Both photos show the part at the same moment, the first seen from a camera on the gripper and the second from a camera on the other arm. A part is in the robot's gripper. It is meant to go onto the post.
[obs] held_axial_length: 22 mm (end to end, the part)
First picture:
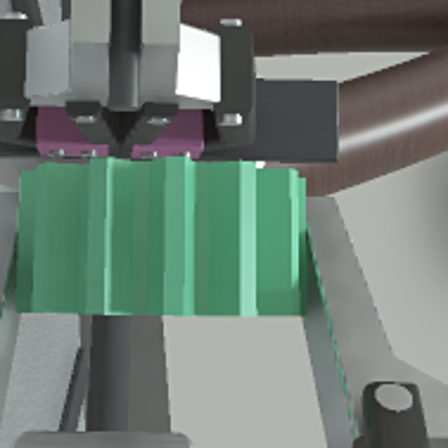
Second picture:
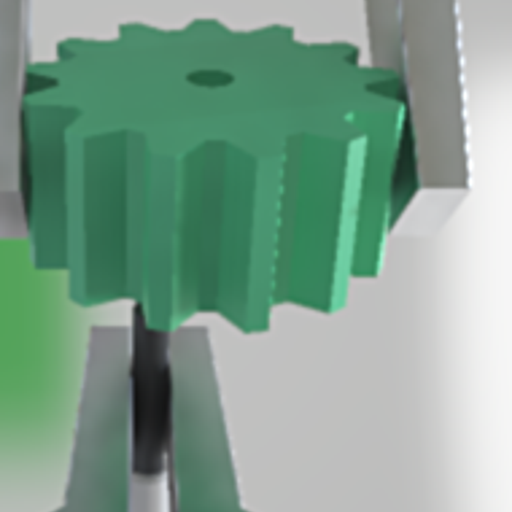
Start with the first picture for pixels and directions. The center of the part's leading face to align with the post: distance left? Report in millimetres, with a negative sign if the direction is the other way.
6.5

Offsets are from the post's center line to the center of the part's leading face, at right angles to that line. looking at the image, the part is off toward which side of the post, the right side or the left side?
the right side
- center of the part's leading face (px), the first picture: (162, 177)
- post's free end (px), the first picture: (123, 108)
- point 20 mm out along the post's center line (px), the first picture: (121, 230)
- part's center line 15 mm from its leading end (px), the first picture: (161, 270)
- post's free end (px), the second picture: (151, 308)
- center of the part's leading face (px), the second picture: (203, 235)
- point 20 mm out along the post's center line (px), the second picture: (154, 175)
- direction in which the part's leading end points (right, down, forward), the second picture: [0.00, 0.87, 0.49]
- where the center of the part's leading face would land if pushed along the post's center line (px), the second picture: (199, 308)
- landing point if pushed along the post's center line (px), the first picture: (163, 109)
